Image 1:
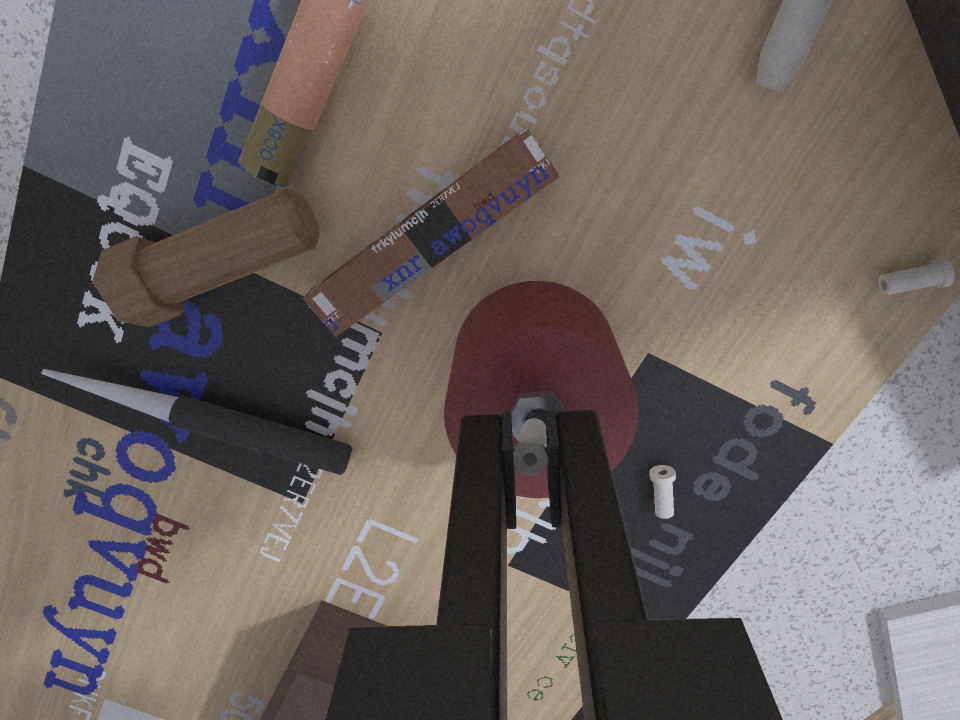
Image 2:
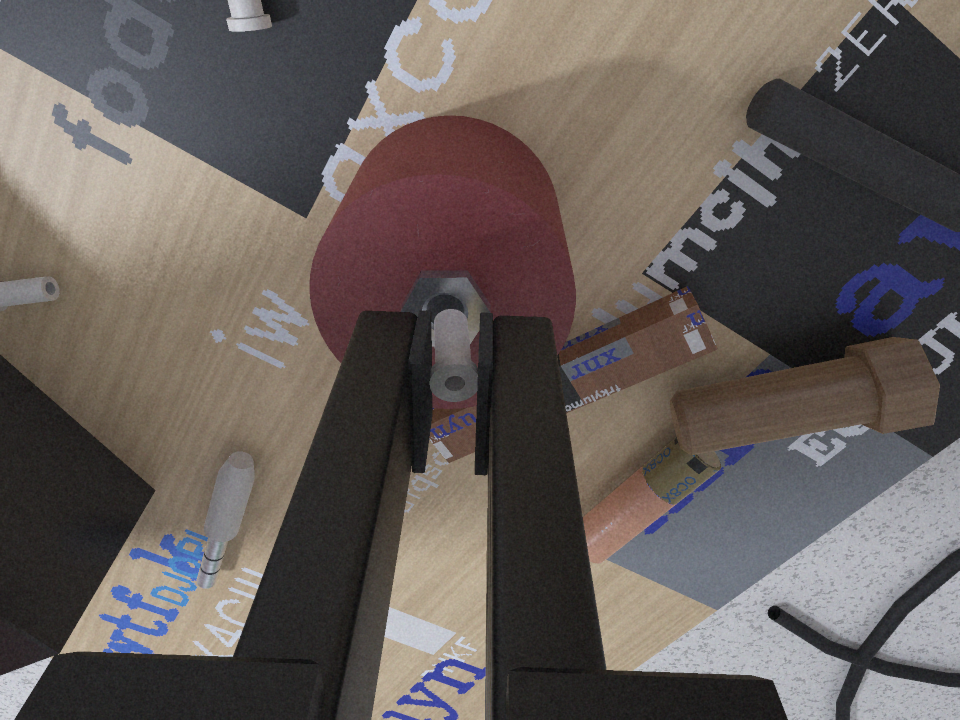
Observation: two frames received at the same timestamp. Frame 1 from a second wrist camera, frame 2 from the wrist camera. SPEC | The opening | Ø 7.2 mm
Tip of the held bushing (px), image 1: (534, 429)
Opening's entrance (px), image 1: (538, 422)
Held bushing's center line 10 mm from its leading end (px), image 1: (531, 447)
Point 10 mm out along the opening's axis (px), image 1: (540, 443)
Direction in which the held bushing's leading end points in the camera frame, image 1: [0.14, -0.31, 0.94]
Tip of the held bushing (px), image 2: (450, 322)
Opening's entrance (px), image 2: (445, 313)
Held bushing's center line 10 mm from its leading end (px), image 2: (453, 358)
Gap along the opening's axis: 3.3 mm
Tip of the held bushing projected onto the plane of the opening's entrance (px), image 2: (451, 313)
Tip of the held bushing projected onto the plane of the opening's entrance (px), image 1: (533, 423)
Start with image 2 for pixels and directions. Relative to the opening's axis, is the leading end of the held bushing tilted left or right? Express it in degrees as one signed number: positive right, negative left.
-6
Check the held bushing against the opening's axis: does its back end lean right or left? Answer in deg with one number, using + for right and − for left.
6
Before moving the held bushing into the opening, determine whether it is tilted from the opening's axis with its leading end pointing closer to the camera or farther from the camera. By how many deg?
5 degrees closer
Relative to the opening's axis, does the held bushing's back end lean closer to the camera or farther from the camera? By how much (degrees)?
5 degrees farther
